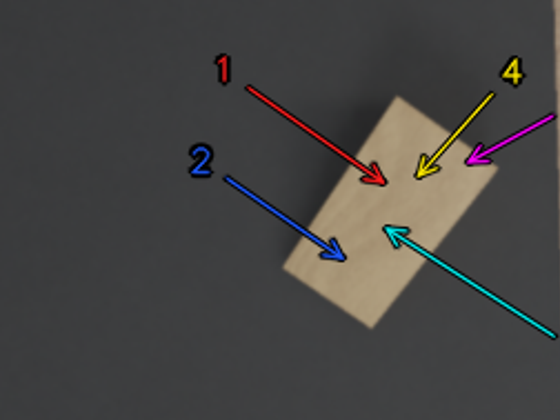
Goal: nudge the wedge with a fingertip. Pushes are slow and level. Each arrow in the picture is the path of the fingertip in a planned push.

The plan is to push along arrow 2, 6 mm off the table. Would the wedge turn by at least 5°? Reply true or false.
true
